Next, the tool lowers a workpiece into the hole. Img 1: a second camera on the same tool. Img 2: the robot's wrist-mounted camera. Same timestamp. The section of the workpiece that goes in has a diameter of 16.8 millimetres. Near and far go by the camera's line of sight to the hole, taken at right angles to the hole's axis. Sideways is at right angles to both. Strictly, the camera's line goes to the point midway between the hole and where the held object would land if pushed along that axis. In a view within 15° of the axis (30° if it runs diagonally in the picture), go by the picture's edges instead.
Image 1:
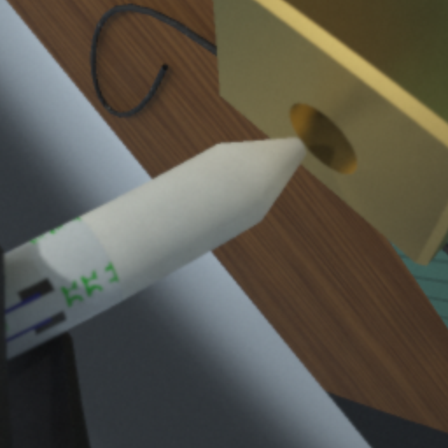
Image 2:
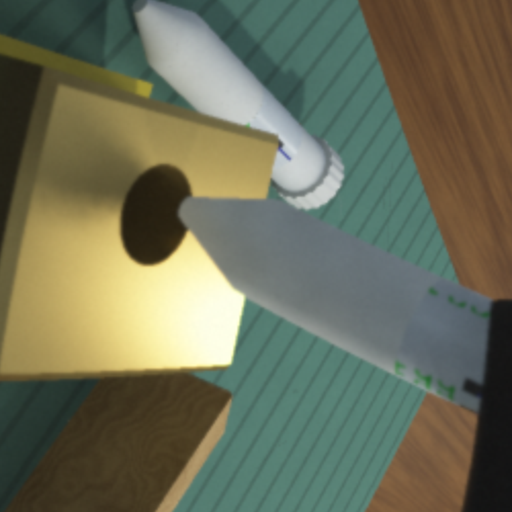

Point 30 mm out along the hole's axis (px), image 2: x=298, y=263
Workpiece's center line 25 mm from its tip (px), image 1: x=194, y=207
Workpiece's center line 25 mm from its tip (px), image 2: x=308, y=272
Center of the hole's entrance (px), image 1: x=322, y=139
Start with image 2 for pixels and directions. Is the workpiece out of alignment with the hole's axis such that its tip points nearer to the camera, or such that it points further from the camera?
Nearer
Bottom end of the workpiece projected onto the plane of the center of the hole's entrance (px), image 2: x=172, y=202
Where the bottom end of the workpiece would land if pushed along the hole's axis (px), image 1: x=310, y=136
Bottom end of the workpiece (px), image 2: x=186, y=207
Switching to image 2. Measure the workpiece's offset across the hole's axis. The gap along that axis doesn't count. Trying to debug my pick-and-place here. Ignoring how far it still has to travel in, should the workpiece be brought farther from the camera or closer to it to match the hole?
Closer
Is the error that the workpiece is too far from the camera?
Yes
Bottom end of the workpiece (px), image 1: x=298, y=147
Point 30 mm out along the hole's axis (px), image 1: x=211, y=244
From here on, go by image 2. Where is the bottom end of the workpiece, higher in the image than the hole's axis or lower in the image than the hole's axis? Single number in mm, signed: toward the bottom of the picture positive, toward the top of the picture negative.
-2.9
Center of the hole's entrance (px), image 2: x=157, y=215
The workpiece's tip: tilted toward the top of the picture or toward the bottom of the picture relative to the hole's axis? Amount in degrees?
9 degrees up
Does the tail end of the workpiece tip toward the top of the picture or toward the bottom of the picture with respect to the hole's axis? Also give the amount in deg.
9 degrees down
